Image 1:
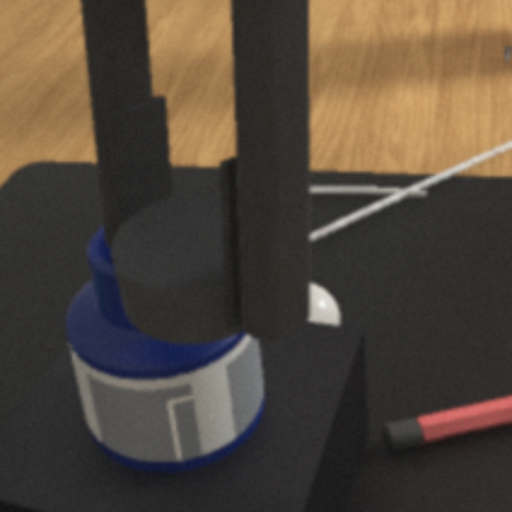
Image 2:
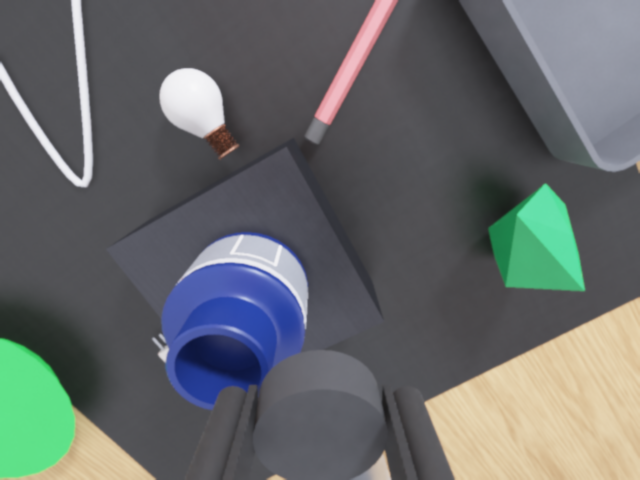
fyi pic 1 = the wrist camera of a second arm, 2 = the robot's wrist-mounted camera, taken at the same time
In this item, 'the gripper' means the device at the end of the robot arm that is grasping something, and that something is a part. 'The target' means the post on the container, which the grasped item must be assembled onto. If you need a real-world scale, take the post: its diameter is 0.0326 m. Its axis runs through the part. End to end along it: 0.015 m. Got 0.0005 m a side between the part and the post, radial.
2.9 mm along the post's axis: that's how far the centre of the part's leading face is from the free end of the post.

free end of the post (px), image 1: [147, 239]
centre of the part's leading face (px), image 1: [200, 290]
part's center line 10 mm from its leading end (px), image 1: [194, 255]
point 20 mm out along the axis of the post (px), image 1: [136, 173]
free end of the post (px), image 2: [218, 371]
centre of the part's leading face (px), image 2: [319, 397]
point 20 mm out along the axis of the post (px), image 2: [198, 423]
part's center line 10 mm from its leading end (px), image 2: [320, 424]
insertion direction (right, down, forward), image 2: [0.00, -0.34, 0.94]
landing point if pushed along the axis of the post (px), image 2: [319, 390]
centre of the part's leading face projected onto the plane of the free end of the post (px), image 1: [202, 300]

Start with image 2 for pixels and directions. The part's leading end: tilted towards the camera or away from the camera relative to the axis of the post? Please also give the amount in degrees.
3 degrees towards

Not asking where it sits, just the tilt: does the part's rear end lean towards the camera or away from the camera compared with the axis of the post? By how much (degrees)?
3 degrees away

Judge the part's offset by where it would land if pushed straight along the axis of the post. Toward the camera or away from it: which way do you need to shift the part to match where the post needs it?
Toward

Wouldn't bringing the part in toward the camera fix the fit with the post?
Yes

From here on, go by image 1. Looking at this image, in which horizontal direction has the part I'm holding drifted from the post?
To the right.

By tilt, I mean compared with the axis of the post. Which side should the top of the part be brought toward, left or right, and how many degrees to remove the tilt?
Right, 2°

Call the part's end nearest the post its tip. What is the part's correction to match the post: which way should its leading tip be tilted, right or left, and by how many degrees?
Left, 2 degrees
